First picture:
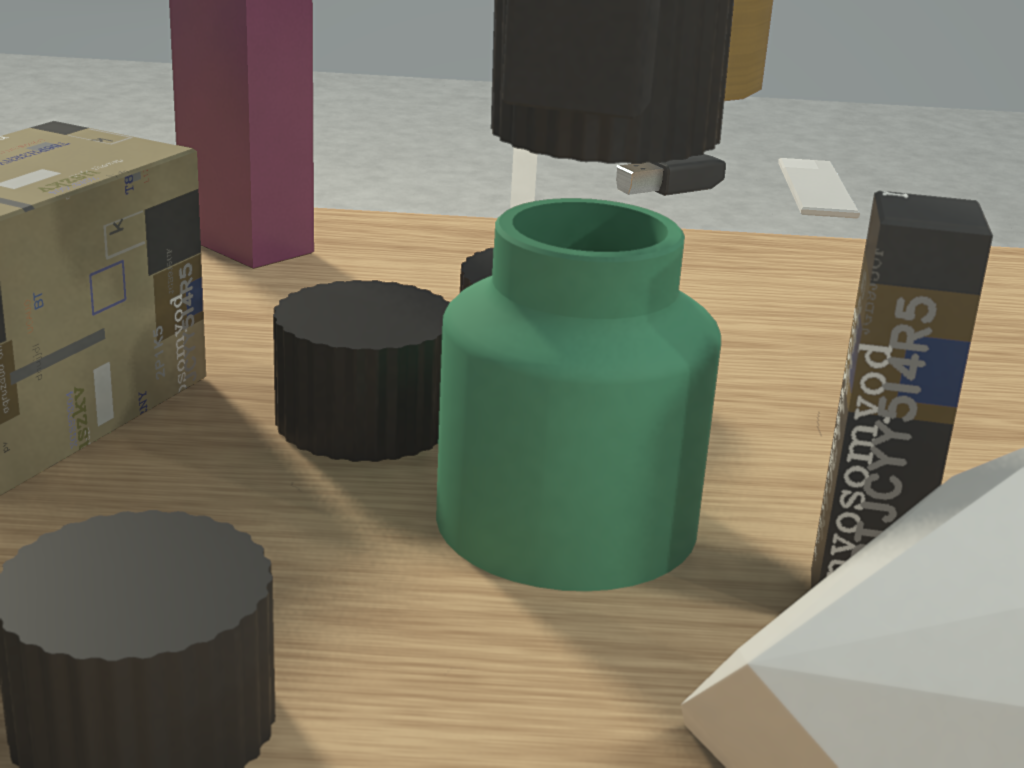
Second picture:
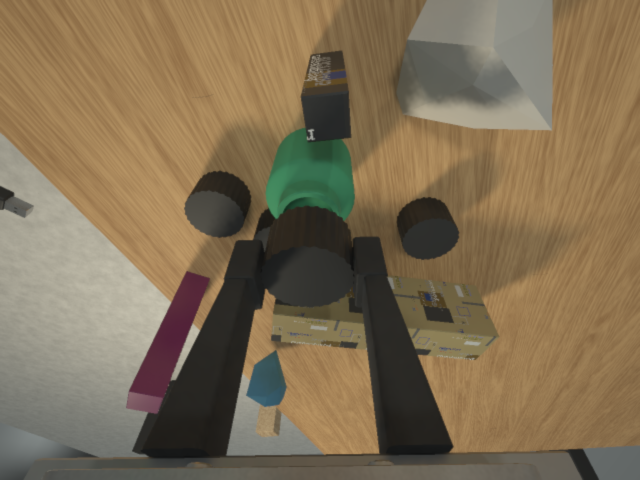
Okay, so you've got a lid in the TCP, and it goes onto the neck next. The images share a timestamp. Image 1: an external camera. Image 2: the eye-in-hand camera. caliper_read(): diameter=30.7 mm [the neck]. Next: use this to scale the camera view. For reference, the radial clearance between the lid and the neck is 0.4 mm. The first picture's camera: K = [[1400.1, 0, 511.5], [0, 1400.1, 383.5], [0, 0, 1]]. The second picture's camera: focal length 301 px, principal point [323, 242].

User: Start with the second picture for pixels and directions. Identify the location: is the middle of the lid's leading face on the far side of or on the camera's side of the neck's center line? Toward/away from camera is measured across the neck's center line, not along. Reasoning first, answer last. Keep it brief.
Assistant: The second picture: leading end at [310, 238], neck at [308, 219]
The first picture: leading end at [605, 132], neck at [590, 225]
Let g be the gap along the axis, d the offset away from the second picture's camera, and s the offset to the right in the second picture
s ≈ 1.5 mm
In the second picture it looks 8.3 mm out along the axis: 0.61 g + 0.79 d - 0.01 s = 8.3
In the first picture it looks 14.5 mm out along the axis: 0.95 g + 0.1 d - 0.3 s = 14.5
Solving: g = 15.9 mm, d = -1.8 mm
=> Camera's side

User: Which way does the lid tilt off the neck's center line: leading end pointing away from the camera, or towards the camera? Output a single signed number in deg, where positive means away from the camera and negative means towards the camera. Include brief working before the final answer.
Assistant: Leading end at [310, 238]
20 mm back along its center line: [308, 273]
If it were straight, that would be at [307, 273]
The difference has a component of 0.7 px away from the camera
At about 1.75 px/mm, that's 0.7 / 1.75 = 0.4 mm
Its rear end leans asin(0.4 / 20) = 1° that way, so its leading end points towards the camera
=> -1

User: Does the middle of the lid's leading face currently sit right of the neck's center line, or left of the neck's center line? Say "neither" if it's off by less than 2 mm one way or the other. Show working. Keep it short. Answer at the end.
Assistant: Leading end at [310, 238], neck at [308, 219]
Gap along the axis ≈ 15.9 mm
Pushed straight on, it lands at [311, 216]
Its miss has a component of 3.2 px right
Scale that way ≈ 2.11 px/mm
Offset = 3.2 / 2.11 = 1.5 mm
=> neither
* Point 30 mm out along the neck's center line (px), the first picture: [605, 37]
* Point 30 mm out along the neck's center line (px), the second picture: [304, 264]
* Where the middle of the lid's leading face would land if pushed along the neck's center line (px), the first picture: [597, 230]

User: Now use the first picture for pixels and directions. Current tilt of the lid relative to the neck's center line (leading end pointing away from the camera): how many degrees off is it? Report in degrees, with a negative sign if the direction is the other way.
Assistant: 0
